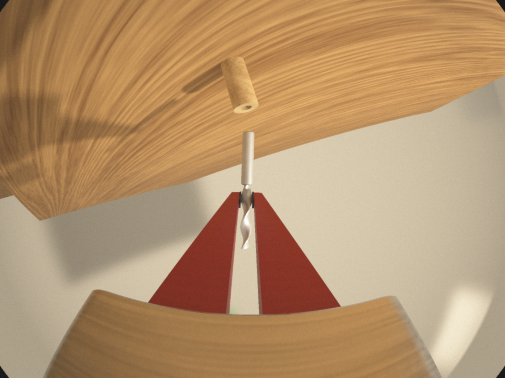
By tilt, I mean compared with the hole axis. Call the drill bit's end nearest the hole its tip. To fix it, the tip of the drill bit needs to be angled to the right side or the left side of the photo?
It needs to be angled to the left side.

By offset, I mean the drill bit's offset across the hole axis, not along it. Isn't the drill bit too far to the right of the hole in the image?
No
